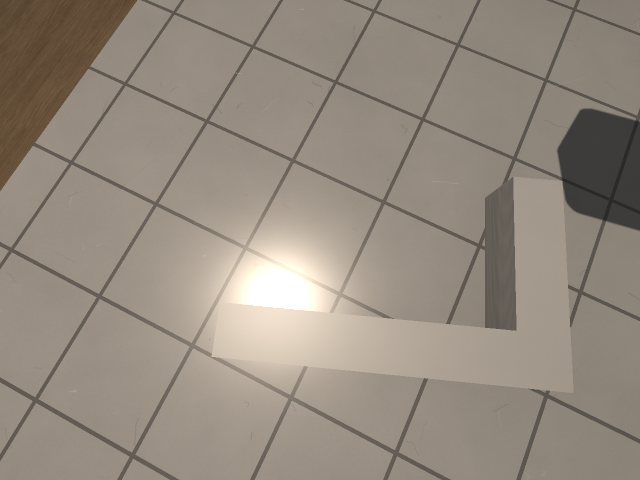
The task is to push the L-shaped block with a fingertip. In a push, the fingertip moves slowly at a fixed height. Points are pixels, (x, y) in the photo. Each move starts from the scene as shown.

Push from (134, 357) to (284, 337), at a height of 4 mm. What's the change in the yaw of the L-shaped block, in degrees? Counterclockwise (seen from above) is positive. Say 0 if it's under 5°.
0

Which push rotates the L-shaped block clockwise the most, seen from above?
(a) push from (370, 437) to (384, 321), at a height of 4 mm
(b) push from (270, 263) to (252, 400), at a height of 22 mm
(a)

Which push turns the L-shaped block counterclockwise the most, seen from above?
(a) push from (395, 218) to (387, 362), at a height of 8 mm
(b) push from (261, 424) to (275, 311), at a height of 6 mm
(a)
